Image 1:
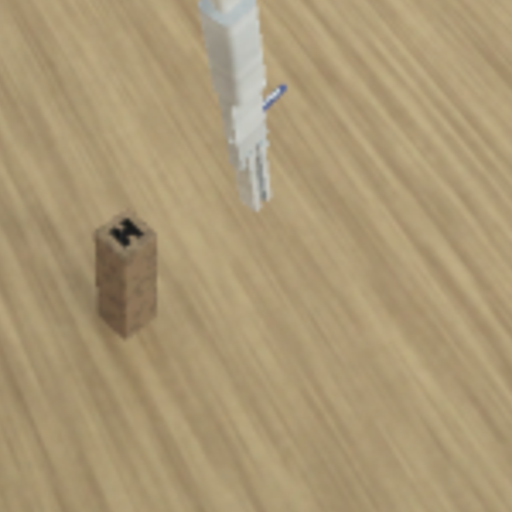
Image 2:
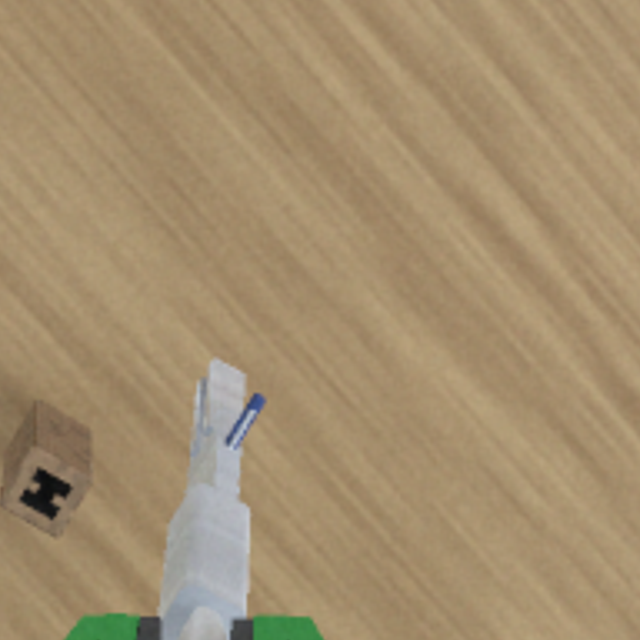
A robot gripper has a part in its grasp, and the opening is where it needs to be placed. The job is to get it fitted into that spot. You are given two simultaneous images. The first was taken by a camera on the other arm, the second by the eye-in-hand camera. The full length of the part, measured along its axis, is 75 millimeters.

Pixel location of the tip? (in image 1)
[255, 199]

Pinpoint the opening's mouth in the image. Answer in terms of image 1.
[126, 232]

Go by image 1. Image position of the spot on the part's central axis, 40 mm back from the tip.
[233, 48]

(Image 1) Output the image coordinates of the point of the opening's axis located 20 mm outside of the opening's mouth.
[125, 146]

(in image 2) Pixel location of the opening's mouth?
[45, 493]

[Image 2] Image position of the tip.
[221, 379]

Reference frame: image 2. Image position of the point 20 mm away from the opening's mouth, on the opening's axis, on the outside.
[43, 550]

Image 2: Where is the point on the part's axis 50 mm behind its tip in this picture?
[201, 628]

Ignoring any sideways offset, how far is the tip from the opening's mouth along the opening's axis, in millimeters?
0.5 mm

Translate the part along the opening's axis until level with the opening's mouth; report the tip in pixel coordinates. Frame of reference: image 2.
[220, 378]

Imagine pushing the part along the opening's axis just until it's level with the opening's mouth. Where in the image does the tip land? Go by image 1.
[255, 201]

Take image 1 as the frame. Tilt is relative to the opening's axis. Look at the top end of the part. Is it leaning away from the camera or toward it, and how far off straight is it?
Toward the camera, 9 degrees

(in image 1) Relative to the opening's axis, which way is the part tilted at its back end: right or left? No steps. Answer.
Left

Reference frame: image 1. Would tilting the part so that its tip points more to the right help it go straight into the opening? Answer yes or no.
no

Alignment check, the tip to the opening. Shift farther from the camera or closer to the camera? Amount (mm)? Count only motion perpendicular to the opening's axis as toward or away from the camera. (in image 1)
Closer, 7.2 mm

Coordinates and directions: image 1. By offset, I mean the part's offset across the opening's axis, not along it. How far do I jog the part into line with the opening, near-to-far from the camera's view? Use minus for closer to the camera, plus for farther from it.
-7.2 mm
